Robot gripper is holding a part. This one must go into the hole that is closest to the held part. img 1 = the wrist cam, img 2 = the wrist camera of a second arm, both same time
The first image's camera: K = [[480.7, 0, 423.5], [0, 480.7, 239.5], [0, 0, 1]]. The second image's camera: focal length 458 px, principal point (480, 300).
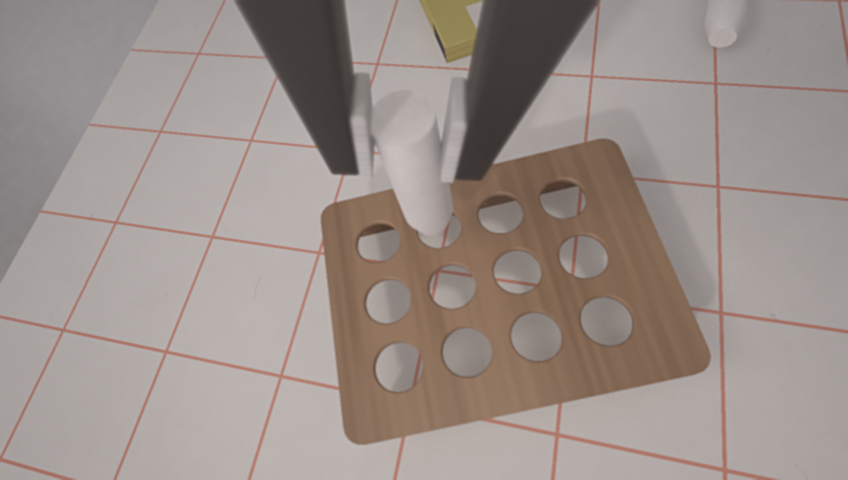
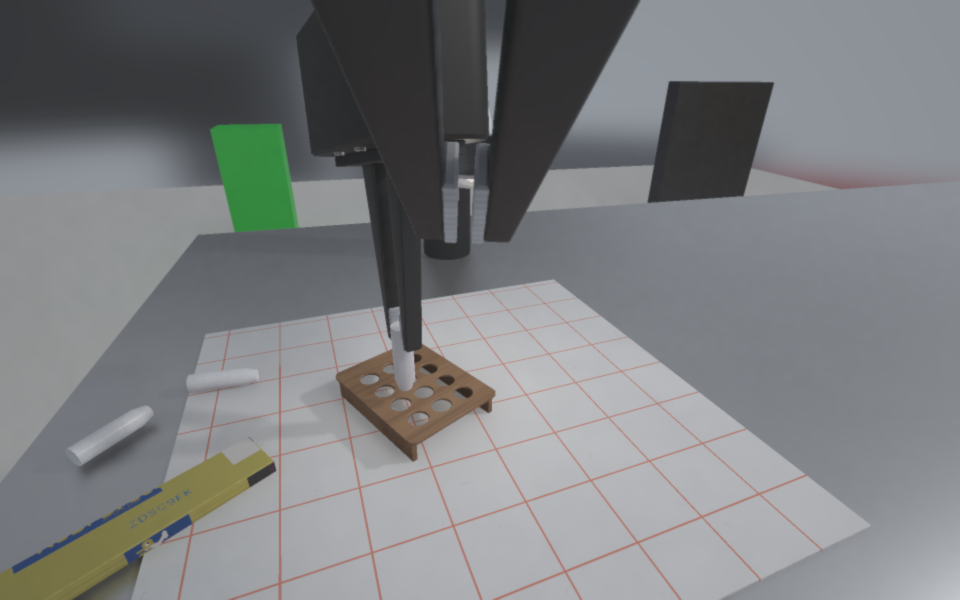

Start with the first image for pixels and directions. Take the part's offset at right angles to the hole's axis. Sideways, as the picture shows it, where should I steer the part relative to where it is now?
Further right
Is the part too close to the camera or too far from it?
Too close
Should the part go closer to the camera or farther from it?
Farther
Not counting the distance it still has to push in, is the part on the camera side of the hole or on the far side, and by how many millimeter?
On the camera side, 3.5 mm.
